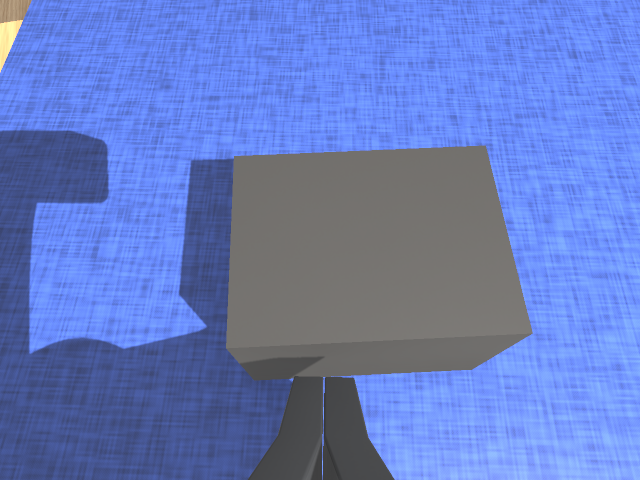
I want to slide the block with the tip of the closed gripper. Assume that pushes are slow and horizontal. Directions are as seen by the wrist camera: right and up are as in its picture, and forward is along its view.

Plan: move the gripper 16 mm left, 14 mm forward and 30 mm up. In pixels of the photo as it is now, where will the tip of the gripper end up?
(270, 297)

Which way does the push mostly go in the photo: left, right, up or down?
up

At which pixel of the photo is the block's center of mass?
(362, 271)

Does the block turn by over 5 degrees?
Yes

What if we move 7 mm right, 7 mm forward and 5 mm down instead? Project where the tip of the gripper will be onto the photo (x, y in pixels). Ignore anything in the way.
(348, 421)

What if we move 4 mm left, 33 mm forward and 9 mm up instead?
(312, 350)

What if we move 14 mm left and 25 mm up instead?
(272, 319)

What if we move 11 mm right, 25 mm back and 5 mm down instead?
(373, 476)

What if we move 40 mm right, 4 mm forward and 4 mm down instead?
(464, 421)
